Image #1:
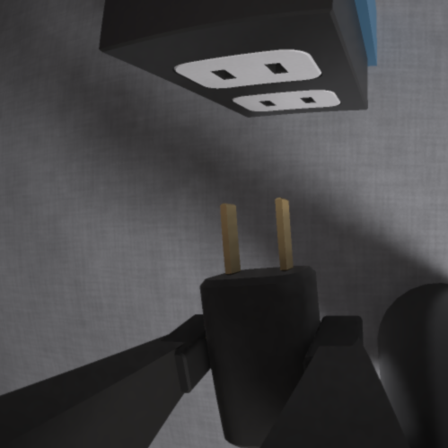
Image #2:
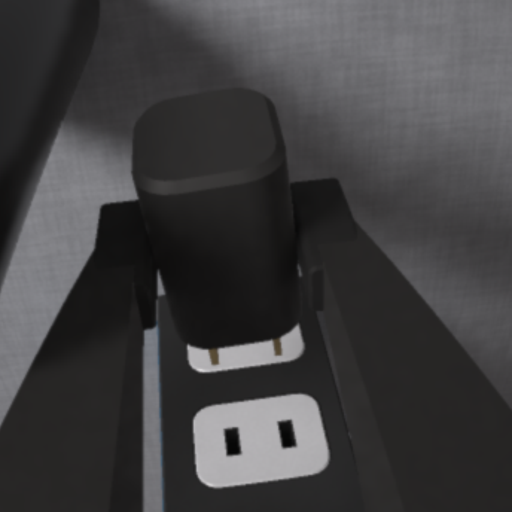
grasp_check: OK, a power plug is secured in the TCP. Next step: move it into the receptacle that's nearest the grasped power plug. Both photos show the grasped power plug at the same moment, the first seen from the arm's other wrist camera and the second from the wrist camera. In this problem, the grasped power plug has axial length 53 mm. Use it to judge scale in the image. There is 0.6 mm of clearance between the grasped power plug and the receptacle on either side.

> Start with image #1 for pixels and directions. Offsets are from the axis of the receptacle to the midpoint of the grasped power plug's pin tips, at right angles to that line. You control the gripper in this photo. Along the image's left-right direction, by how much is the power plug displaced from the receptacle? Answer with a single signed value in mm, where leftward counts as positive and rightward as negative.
-0.9 mm
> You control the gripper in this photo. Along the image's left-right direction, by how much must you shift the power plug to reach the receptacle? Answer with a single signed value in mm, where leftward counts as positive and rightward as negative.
+0.9 mm
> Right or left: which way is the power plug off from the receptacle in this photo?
It's off to the right.
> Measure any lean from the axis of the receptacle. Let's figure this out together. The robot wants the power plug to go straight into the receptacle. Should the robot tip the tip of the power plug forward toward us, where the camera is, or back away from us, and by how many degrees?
Forward toward us, 5.4 degrees.
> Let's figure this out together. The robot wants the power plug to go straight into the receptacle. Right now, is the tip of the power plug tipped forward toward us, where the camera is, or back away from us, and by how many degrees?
Back away from us, 5.4 degrees.
